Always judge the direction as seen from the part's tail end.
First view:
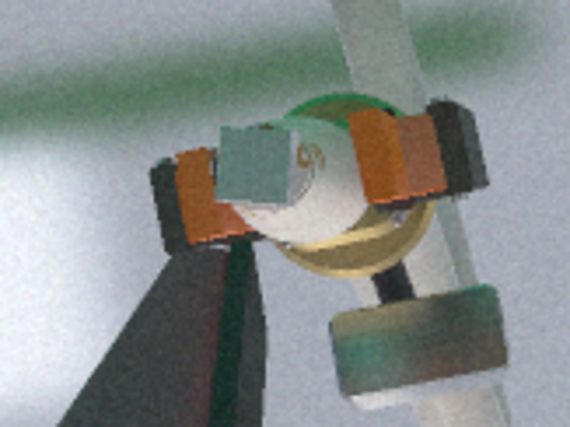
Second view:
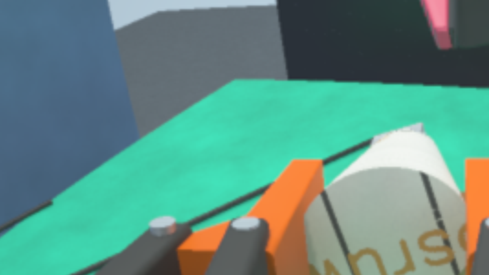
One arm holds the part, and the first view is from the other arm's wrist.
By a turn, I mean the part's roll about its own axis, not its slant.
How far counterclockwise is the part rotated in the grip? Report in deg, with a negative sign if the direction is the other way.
16.2
